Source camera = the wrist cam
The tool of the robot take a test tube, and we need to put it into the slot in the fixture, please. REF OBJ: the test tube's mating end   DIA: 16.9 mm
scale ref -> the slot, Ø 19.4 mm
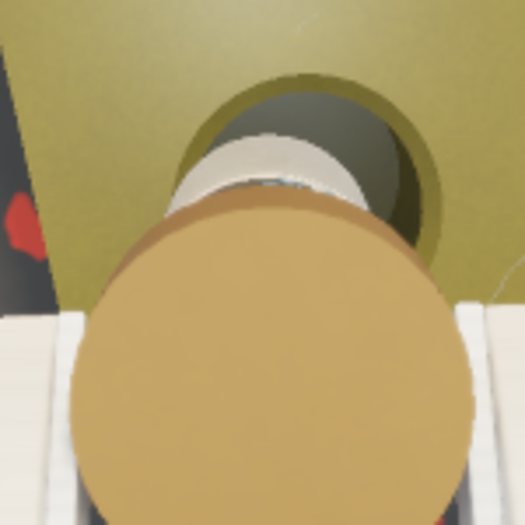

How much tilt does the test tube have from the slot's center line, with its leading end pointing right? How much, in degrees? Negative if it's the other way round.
+0.3
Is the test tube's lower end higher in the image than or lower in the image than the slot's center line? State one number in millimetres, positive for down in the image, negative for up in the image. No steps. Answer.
+1.7
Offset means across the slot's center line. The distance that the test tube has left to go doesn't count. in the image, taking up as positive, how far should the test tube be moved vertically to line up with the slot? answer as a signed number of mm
+1.7 mm
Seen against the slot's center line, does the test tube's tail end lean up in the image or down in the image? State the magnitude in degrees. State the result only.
0.3 degrees up
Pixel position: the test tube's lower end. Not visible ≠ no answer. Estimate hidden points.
(268, 240)
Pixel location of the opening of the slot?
(306, 214)
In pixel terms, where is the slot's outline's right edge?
(424, 214)
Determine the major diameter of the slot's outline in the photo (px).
238
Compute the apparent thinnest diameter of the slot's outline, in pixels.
233
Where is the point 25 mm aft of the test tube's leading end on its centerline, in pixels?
(269, 297)
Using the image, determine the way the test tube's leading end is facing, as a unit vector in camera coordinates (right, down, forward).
[0.02, -0.33, 0.94]
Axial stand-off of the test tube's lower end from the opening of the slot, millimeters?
Unclear when looking along the axis: probably 0 to 11 mm. A side view would settle it.
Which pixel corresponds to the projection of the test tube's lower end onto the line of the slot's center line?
(307, 218)
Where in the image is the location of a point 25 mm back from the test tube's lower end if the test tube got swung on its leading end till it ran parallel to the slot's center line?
(271, 299)
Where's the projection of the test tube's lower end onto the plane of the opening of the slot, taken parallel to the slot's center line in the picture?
(267, 235)
